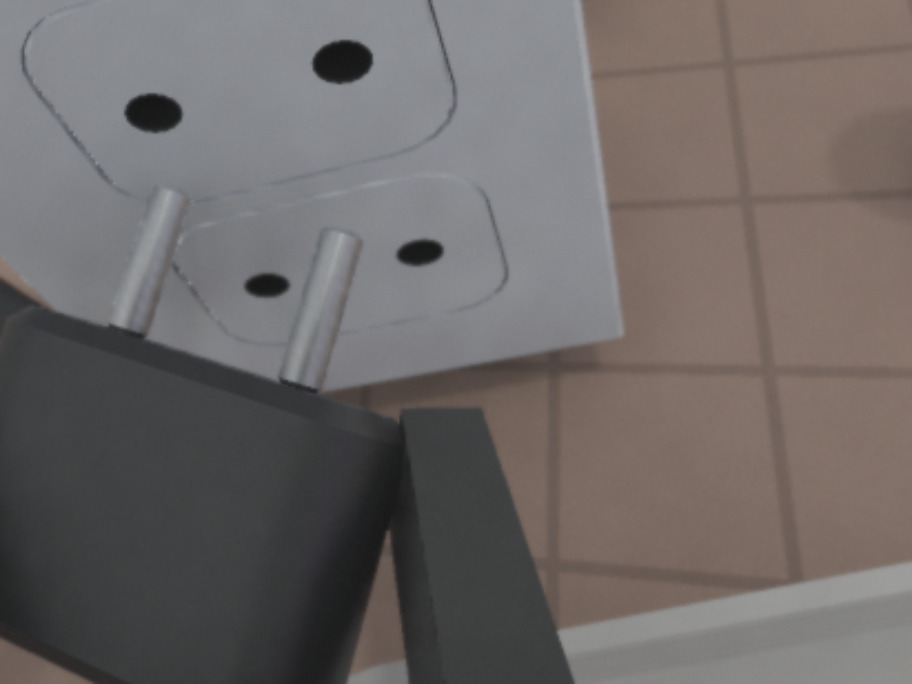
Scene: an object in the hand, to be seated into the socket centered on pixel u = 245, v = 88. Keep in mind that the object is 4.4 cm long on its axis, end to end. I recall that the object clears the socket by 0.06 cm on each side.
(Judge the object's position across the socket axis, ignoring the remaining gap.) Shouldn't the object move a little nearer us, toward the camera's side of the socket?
Yes

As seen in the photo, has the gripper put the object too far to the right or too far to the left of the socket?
It has put it too far to the right.

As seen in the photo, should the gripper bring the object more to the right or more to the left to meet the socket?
It should bring it more to the left.

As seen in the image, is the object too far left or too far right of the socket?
Too far right

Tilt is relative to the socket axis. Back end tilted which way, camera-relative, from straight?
Away from the camera.

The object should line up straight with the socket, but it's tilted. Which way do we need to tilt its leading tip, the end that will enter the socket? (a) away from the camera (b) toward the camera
a

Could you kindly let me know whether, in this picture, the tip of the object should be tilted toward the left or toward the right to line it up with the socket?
The tip should be tilted toward the left.

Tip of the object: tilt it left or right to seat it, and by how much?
Left by 19°
